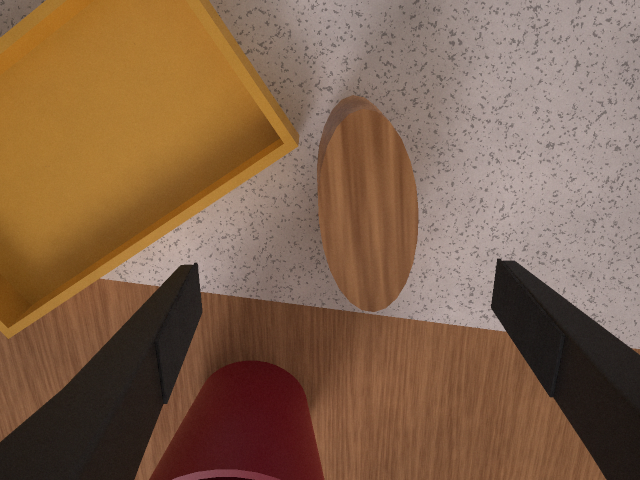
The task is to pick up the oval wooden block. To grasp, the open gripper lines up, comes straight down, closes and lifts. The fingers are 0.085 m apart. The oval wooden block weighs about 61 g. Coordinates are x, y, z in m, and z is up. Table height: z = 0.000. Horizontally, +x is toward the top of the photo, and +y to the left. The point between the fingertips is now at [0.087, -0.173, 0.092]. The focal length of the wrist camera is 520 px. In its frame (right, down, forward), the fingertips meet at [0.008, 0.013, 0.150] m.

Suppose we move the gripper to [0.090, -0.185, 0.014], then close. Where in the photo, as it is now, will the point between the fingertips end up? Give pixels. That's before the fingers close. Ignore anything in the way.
[362, 197]

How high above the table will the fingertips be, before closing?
0.014 m

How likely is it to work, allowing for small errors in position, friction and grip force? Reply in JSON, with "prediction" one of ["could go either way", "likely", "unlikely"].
{"prediction": "likely"}

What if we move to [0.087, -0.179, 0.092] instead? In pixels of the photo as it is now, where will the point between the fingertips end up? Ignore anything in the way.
[368, 285]

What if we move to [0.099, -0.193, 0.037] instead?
[390, 191]

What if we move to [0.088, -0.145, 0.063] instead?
[258, 243]

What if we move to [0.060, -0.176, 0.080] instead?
[350, 343]
